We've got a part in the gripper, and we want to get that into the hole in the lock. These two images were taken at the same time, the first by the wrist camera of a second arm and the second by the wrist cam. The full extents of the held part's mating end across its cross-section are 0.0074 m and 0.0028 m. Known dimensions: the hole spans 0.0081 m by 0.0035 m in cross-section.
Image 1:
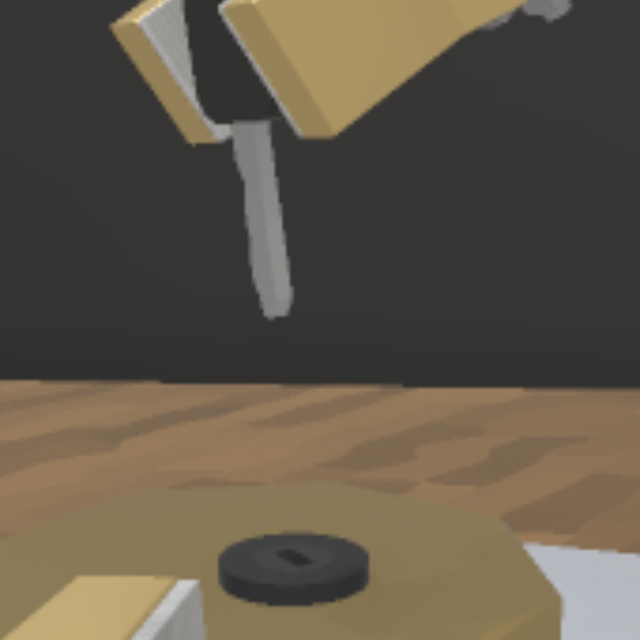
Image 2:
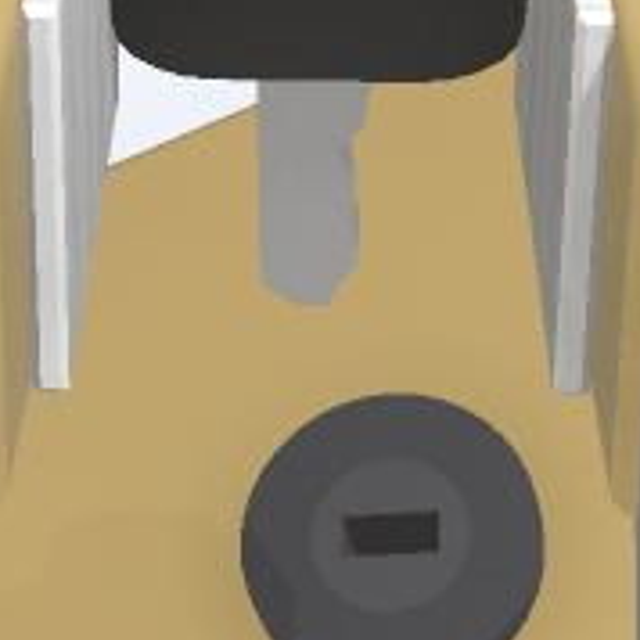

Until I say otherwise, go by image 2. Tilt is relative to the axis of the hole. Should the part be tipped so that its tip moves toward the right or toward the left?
Its tip should move toward the right.
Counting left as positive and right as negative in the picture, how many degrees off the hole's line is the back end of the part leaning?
-9.0°
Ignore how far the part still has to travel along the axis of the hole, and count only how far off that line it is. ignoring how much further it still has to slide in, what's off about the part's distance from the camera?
it's too far
